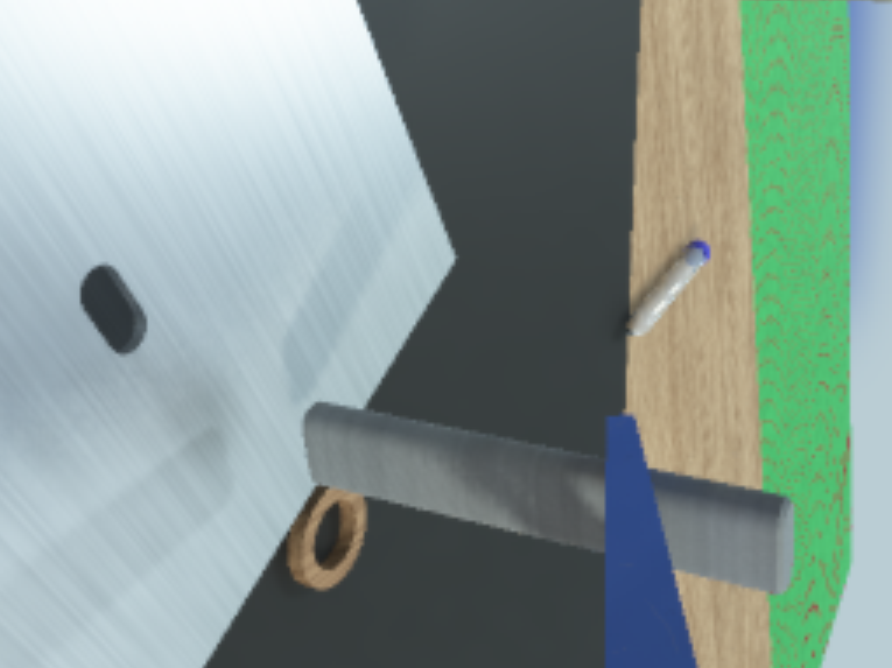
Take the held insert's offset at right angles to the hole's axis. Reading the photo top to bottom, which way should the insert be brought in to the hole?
Toward the top
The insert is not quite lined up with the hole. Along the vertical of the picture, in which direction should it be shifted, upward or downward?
Upward
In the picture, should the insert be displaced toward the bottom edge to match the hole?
No
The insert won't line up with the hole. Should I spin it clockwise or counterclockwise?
Spin it 21° counterclockwise.
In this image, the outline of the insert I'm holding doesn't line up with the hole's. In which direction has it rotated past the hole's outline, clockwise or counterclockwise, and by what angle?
Clockwise, 21°.
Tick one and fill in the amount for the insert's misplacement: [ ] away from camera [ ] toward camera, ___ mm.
Away from camera, 38 mm
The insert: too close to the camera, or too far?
Too far
